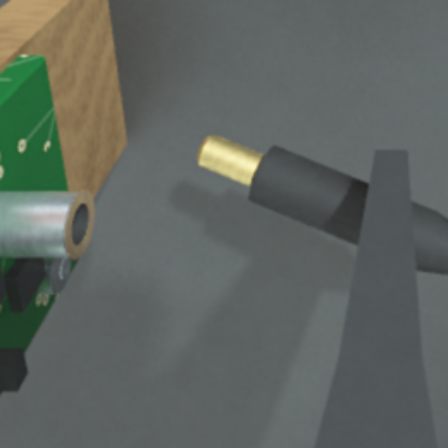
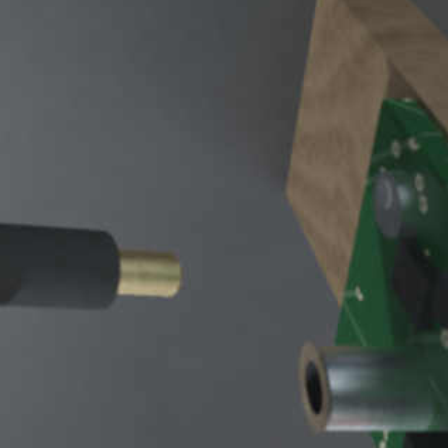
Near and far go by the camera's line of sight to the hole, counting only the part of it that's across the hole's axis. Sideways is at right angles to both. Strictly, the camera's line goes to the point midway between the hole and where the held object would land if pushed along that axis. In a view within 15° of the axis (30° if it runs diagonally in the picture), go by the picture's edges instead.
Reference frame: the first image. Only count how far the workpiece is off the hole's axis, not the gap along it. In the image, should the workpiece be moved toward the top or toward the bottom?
Bottom
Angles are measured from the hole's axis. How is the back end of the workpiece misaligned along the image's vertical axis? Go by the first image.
Tilted down
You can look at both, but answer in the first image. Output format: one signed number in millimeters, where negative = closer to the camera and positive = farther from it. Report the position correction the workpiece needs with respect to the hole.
-15
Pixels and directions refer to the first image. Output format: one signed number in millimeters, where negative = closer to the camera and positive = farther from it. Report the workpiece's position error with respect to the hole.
15
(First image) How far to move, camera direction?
15 mm toward the camera.
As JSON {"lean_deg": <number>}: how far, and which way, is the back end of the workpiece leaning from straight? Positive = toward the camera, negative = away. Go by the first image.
{"lean_deg": 2}
